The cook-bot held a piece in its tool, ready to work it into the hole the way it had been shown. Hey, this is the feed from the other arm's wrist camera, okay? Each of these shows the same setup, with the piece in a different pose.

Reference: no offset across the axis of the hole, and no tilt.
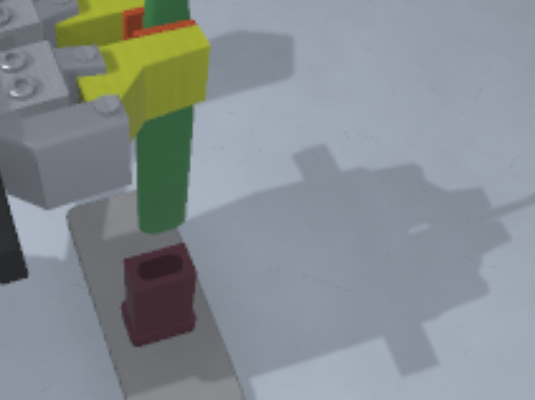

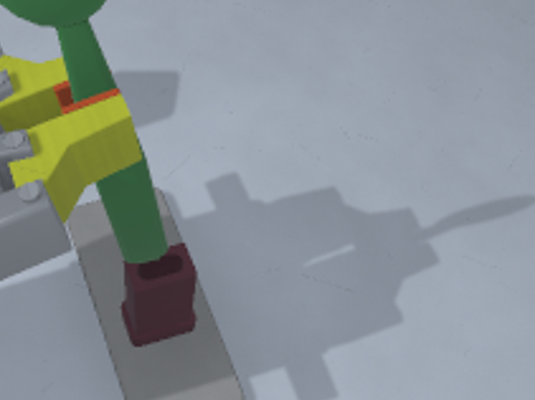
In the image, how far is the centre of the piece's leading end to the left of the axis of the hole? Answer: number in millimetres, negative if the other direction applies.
4.6
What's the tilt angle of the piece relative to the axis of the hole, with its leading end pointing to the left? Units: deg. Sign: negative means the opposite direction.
-8
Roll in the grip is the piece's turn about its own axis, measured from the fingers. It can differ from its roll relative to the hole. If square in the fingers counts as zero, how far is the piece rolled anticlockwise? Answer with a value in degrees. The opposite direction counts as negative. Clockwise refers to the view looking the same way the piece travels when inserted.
-7
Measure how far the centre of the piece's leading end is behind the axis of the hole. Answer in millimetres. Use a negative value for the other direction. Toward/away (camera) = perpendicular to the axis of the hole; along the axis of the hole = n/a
-1.4
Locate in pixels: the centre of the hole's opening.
(160, 266)

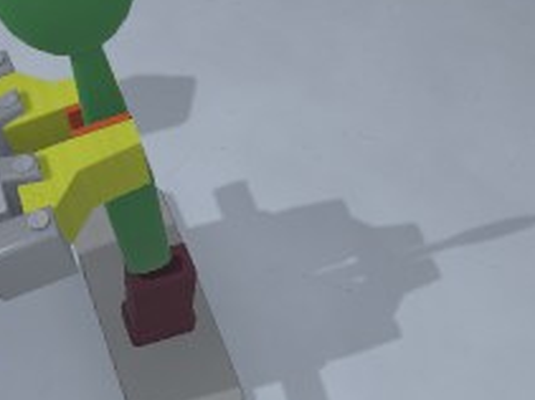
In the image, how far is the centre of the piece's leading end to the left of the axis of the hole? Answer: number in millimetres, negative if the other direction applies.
3.4
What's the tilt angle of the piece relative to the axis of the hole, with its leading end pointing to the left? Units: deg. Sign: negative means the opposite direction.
-7
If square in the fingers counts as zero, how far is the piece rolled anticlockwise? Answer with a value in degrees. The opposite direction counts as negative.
0
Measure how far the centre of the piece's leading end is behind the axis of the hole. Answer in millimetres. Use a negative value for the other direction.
-3.5
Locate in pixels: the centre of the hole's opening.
(160, 266)

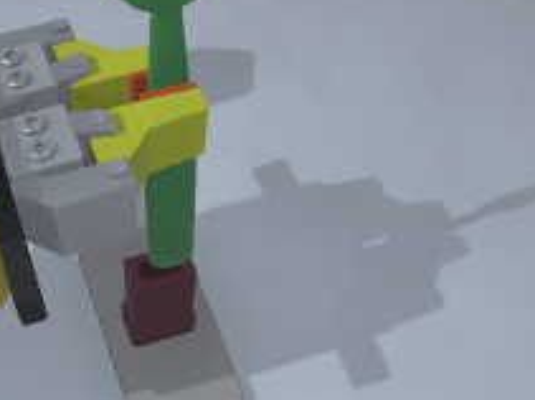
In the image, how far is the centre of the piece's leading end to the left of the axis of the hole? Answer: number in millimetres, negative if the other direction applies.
-3.6
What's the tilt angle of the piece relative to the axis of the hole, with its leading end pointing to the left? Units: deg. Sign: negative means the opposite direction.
-2
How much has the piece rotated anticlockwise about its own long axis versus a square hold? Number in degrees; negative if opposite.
-3
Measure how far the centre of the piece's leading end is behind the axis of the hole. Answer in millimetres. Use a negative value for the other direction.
-0.2
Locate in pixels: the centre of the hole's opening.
(160, 266)

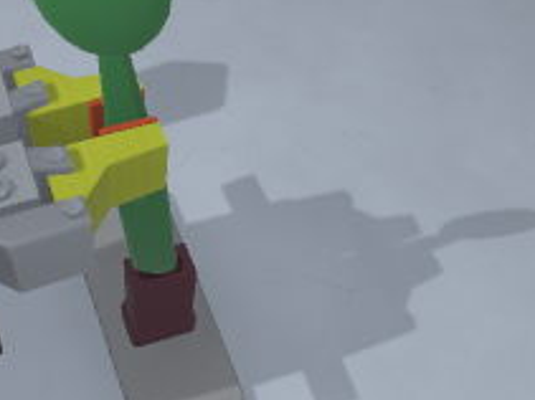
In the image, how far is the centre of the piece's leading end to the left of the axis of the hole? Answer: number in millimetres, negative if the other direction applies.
1.7
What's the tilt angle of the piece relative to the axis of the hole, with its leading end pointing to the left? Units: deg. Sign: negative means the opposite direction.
-5
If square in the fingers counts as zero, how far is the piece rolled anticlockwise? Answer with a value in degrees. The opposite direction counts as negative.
-23
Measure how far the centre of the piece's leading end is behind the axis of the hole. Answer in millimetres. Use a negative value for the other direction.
-0.8
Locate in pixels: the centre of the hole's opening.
(160, 266)

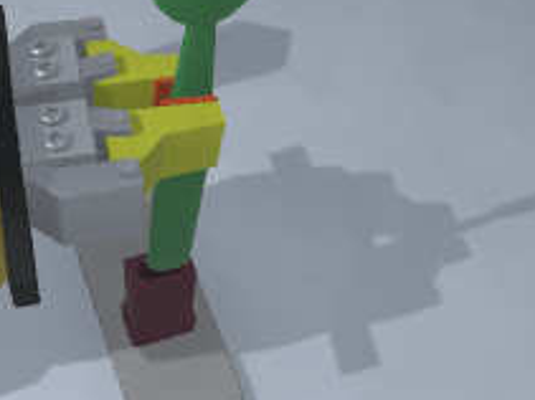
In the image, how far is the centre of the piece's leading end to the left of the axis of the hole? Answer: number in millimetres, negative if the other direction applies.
-2.5
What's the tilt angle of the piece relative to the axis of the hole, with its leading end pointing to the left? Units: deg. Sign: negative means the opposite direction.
3
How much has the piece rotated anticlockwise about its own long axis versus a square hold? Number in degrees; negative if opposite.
4
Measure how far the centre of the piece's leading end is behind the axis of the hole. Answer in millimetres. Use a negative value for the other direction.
0.8
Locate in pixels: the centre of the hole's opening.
(160, 266)

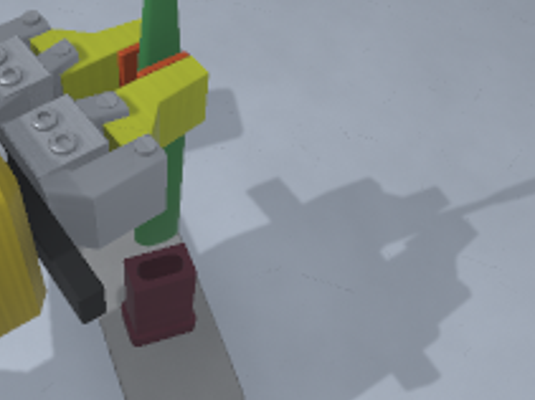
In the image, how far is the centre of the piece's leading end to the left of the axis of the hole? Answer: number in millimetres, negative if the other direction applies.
1.7
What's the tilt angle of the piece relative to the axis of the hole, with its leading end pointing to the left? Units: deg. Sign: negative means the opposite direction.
0
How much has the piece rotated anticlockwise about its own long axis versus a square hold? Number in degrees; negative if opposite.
-13
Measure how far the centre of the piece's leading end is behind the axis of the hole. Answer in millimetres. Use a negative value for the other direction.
4.9
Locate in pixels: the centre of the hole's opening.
(160, 266)

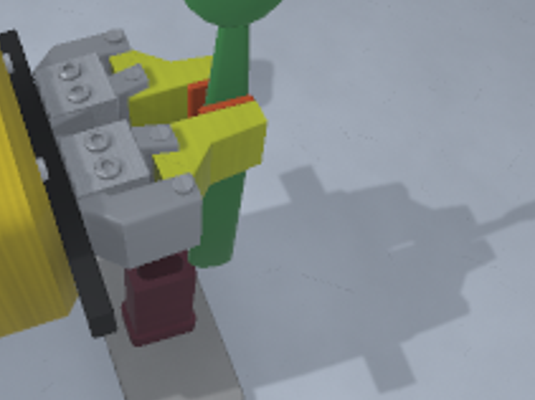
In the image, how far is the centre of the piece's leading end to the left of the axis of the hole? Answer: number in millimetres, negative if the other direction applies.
-16.8
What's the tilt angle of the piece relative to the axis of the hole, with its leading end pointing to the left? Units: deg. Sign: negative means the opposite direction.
-1
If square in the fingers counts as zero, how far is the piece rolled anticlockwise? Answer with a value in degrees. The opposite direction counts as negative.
-10
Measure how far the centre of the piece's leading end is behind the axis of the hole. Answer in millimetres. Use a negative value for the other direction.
3.0
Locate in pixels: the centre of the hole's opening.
(160, 266)
